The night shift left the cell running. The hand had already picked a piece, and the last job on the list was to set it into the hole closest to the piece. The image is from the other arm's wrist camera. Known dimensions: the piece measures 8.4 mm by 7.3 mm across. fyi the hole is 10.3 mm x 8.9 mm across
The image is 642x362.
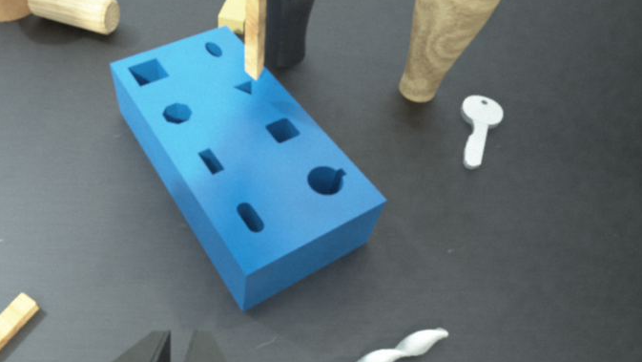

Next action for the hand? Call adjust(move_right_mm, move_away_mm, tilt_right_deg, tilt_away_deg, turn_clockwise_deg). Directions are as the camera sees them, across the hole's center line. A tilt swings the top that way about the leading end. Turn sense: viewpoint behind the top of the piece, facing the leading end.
adjust(-3.9, 5.3, 2, 1, -24)
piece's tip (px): x=254, y=73
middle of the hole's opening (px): x=245, y=87
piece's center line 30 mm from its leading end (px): x=256, y=17
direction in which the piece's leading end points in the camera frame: [0.00, 0.59, 0.81]
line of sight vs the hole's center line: 47 degrees
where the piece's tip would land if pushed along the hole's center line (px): x=253, y=95
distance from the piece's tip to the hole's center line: 0.66 cm
